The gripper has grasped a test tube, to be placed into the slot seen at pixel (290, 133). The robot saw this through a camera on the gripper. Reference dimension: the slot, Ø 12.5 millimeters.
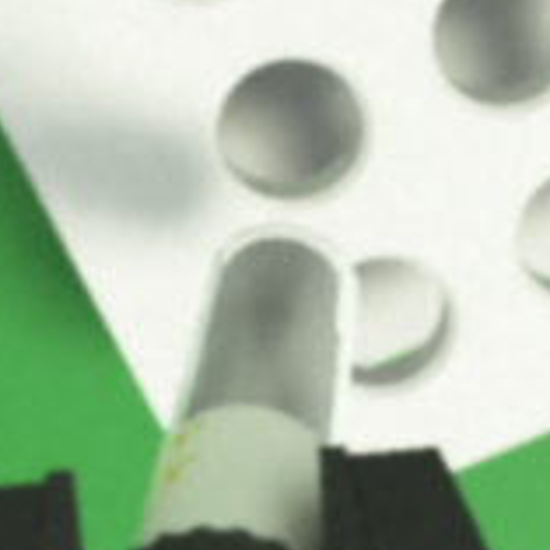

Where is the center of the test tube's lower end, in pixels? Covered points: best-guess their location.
[281, 286]
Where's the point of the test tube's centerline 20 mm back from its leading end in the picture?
[259, 411]
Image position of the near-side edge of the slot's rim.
[274, 62]
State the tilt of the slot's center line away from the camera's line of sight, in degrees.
19 degrees
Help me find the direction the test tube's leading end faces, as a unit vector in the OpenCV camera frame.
[0.07, -0.49, 0.87]
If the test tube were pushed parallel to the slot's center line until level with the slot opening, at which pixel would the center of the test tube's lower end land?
[266, 214]
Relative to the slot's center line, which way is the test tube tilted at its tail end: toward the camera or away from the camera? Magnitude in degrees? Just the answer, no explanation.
away, 1 degree
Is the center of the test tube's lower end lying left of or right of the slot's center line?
left
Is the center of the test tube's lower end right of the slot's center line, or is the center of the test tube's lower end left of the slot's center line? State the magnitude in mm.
left, 3.5 mm
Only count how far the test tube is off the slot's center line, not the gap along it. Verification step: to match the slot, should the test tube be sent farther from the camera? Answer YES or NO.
NO
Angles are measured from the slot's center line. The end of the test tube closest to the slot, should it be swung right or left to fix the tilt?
It should be swung left.
